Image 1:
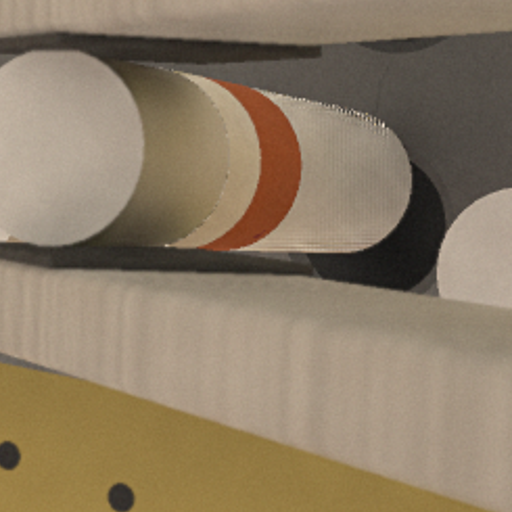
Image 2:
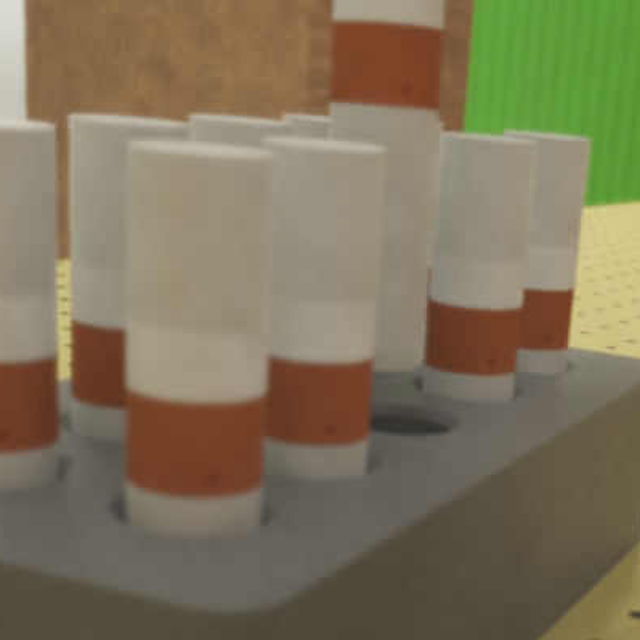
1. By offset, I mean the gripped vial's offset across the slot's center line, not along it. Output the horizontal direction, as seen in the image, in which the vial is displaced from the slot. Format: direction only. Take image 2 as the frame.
left

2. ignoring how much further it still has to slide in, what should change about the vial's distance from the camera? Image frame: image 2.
make it closer

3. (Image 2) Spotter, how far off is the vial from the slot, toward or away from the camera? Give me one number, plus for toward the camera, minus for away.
-1.1 mm

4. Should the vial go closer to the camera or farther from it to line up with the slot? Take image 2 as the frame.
Closer

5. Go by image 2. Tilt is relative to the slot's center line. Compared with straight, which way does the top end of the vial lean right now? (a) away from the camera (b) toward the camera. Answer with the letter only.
a
